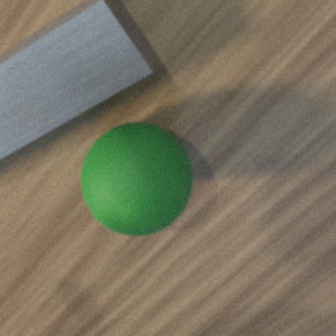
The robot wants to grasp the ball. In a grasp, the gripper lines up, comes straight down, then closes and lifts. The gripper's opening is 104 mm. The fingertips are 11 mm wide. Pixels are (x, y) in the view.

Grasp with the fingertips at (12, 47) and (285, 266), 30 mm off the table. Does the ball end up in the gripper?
No
